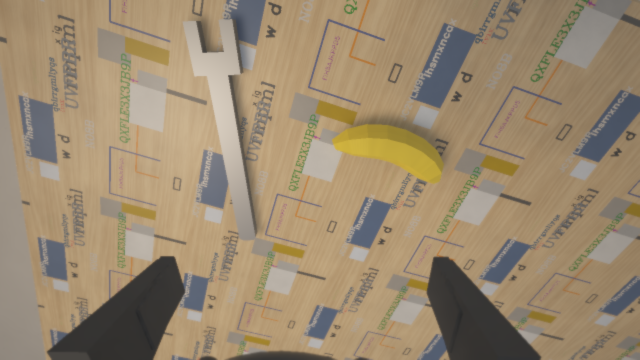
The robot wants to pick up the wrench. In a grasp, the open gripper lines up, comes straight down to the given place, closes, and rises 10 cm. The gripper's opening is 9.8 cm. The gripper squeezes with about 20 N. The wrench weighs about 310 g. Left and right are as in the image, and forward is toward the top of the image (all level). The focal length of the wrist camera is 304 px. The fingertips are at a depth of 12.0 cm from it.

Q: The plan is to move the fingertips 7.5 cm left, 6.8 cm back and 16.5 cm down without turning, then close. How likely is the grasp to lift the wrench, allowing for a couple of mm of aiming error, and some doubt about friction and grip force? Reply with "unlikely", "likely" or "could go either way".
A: could go either way

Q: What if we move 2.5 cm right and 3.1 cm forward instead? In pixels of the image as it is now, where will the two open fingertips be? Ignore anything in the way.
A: (232, 208) and (517, 207)

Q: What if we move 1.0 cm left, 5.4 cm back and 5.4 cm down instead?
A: (219, 275) and (373, 276)
